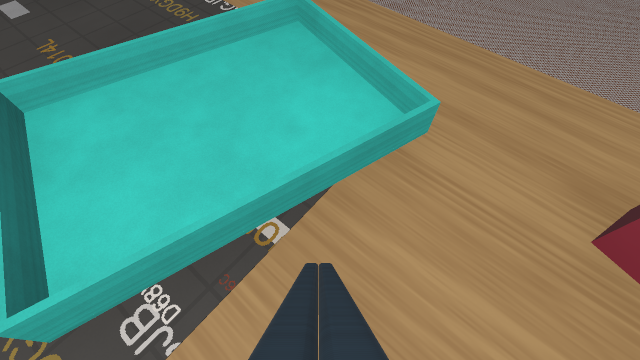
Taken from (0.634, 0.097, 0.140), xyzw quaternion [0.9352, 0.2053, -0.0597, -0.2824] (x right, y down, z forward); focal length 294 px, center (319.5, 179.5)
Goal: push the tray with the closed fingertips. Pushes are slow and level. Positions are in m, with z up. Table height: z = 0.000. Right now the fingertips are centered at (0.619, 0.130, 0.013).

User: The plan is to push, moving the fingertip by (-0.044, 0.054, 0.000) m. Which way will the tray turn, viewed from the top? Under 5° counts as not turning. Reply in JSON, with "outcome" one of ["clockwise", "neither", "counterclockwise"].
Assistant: {"outcome": "counterclockwise"}

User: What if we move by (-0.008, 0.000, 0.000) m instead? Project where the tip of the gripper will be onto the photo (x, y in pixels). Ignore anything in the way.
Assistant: (300, 264)
